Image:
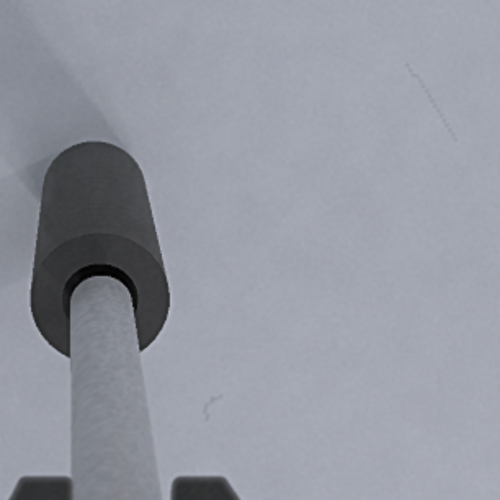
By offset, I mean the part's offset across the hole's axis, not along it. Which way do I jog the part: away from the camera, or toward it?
away
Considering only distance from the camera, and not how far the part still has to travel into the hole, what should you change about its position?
Move it farther from the camera
